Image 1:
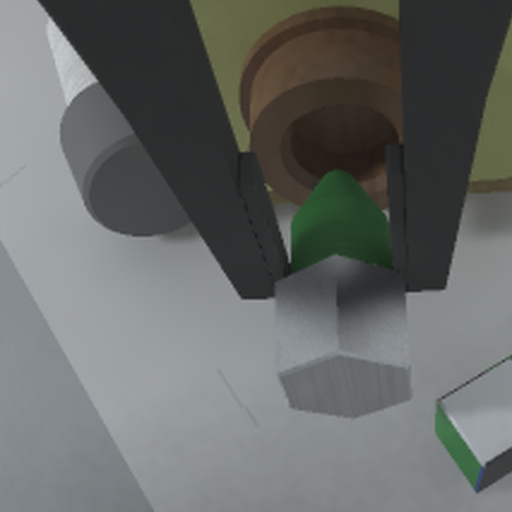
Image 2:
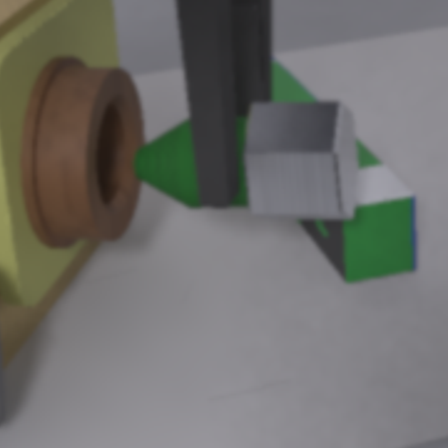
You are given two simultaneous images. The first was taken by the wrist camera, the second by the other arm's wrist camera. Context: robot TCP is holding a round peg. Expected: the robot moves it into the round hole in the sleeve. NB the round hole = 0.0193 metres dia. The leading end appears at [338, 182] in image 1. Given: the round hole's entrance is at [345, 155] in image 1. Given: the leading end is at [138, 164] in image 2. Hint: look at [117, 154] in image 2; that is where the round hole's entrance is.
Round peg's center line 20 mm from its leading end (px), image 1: [342, 279]
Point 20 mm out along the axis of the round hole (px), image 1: [347, 254]
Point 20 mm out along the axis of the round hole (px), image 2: [217, 158]
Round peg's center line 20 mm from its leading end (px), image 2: [240, 162]
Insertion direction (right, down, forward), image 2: [-0.96, -0.03, 0.28]
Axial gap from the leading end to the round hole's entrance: 4.7 mm
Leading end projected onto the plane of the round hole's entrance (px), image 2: [115, 163]
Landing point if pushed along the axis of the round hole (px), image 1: [338, 160]
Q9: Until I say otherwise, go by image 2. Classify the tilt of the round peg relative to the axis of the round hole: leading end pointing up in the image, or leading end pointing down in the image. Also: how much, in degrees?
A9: 3° down
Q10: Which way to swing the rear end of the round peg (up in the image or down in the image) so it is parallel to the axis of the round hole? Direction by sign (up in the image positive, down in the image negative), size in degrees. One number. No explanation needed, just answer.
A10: -3
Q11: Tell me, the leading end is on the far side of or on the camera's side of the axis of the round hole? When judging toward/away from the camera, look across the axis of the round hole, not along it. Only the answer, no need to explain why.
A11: Camera's side
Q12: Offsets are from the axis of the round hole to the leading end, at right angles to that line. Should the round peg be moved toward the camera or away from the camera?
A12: away from the camera
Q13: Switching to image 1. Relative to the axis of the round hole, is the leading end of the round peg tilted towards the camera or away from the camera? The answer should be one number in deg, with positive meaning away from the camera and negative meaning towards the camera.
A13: 3
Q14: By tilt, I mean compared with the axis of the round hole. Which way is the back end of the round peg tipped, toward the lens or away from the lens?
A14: Toward the lens
